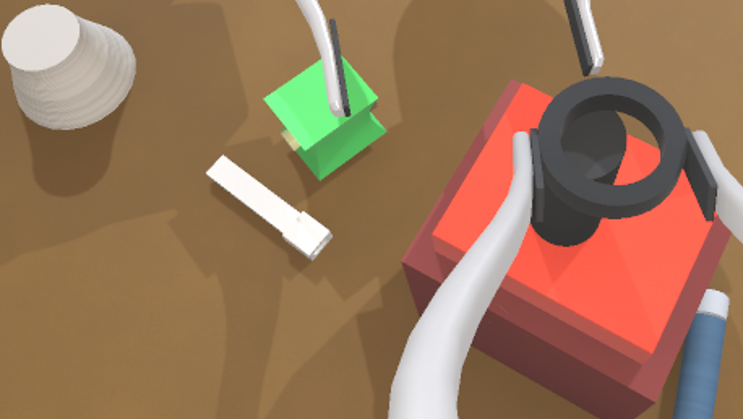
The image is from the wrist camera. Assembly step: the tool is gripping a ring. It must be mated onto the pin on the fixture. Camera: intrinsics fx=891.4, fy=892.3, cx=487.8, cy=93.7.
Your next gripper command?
Tilt the ring's rear end 3° right and 6° toward the camera, pivoting on its leading end. Shift the ring 7 mm left and 3 mm away from the camera. Then slide it straight on.
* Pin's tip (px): [581, 137]
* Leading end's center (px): [609, 153]
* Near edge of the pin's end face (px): [570, 177]
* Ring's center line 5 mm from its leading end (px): [611, 142]
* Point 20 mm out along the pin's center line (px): [590, 100]
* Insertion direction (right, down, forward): [0.00, 0.44, 0.90]
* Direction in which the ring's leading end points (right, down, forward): [0.01, 0.54, 0.84]
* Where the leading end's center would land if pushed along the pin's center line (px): [608, 157]
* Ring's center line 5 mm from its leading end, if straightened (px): [611, 145]
